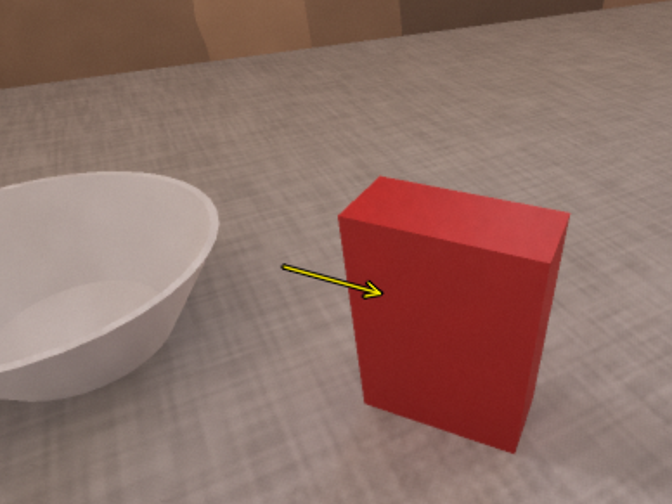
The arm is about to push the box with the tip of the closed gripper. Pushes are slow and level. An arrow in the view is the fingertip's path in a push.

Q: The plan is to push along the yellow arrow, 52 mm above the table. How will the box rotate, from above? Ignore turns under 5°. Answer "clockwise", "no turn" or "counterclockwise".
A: no turn
